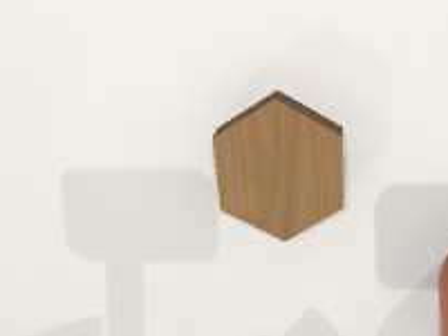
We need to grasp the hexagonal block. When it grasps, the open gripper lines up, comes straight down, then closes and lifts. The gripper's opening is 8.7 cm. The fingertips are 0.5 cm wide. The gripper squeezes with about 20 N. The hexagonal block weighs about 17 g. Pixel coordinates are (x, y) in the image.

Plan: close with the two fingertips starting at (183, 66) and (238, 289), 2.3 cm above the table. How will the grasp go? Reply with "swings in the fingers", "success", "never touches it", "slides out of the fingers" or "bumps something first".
never touches it
